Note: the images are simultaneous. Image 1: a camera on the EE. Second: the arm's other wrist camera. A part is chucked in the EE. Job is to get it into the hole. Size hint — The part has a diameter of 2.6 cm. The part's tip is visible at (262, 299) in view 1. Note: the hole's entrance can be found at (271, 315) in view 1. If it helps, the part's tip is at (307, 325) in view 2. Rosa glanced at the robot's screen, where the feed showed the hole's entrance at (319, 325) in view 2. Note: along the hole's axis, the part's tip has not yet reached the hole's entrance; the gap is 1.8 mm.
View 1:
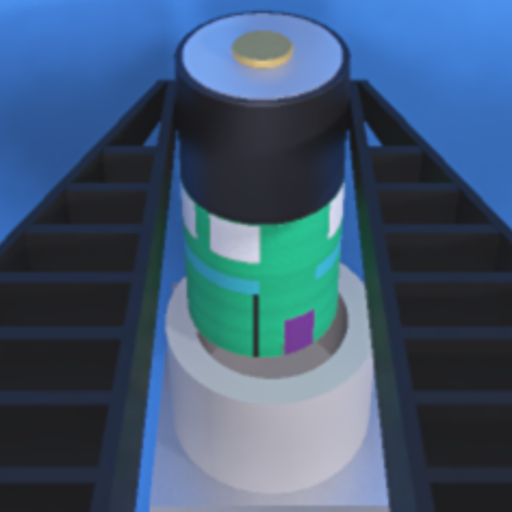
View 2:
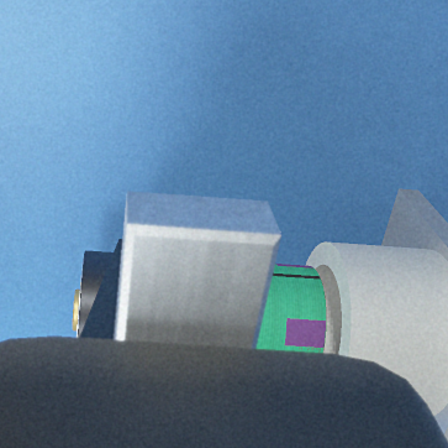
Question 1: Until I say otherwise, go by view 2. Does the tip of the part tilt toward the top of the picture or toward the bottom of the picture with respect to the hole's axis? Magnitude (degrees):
0 deg
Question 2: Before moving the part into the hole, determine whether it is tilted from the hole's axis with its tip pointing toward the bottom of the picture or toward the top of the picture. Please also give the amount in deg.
0 deg
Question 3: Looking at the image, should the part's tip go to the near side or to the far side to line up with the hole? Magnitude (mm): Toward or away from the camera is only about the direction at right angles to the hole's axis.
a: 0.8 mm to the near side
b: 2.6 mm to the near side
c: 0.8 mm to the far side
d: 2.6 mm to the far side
b
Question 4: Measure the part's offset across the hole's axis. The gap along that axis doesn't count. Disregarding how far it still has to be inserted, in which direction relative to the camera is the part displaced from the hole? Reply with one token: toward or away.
away
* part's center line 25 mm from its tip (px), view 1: (262, 186)
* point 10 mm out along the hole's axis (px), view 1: (271, 273)
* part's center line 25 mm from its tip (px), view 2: (194, 317)
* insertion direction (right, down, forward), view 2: [1.00, 0.07, 0.04]
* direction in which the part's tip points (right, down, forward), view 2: [1.00, 0.07, 0.04]
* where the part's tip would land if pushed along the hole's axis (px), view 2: (315, 325)
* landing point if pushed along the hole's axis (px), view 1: (262, 306)
